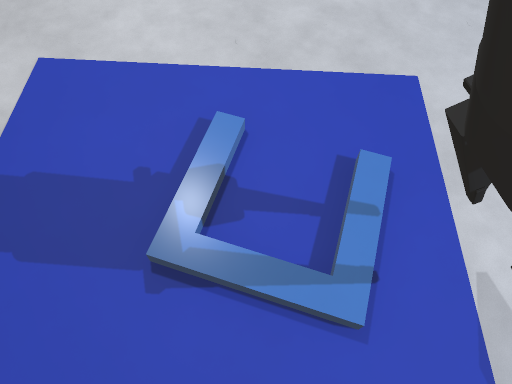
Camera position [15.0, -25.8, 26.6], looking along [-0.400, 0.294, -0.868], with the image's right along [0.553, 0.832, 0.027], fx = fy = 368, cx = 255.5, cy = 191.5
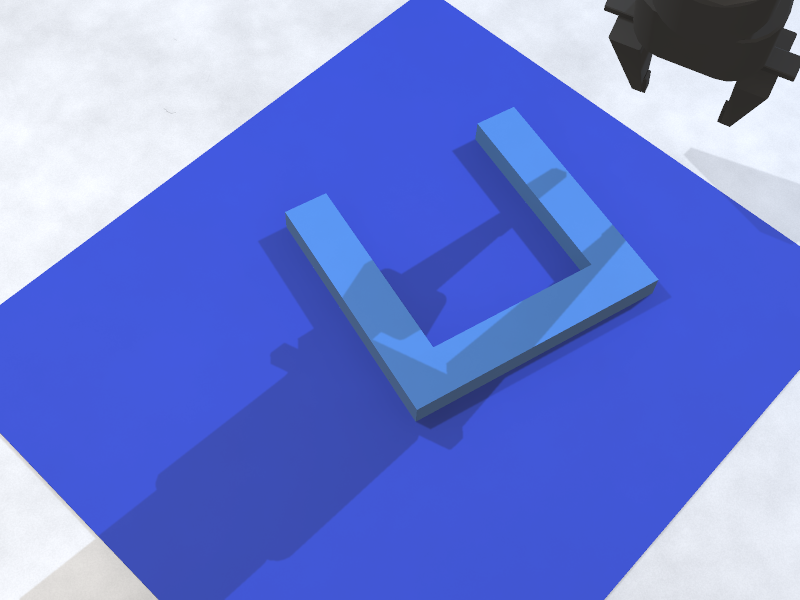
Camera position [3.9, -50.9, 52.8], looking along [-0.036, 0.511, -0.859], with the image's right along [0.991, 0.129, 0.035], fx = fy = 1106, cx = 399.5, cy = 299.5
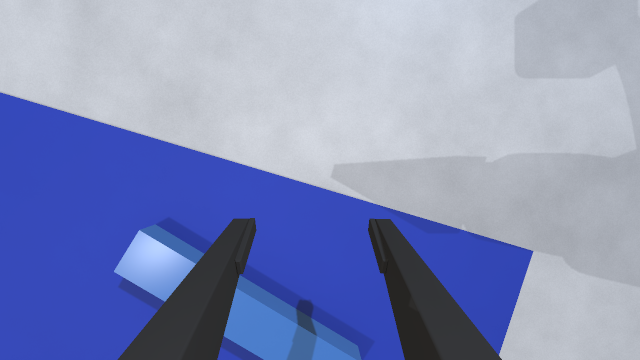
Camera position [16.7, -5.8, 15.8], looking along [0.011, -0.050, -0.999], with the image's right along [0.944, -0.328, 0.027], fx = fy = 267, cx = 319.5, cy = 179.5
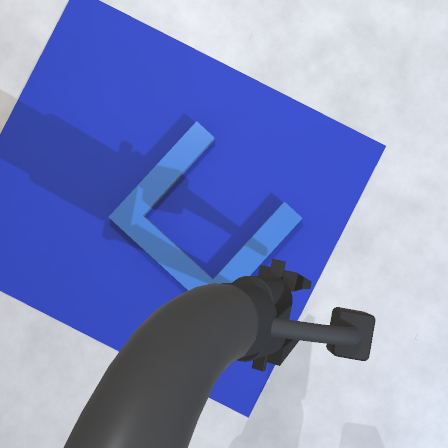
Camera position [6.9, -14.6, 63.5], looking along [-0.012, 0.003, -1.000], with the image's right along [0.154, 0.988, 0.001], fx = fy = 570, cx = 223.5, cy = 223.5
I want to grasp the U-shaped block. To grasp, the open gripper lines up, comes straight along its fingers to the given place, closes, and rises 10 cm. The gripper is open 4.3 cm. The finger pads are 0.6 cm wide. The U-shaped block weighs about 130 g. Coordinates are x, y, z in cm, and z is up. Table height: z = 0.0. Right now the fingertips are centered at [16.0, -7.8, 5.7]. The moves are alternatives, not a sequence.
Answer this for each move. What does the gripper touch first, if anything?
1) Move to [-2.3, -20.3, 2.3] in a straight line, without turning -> Nothing
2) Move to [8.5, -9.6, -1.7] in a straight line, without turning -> The U-shaped block
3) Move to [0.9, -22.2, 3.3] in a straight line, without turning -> Nothing
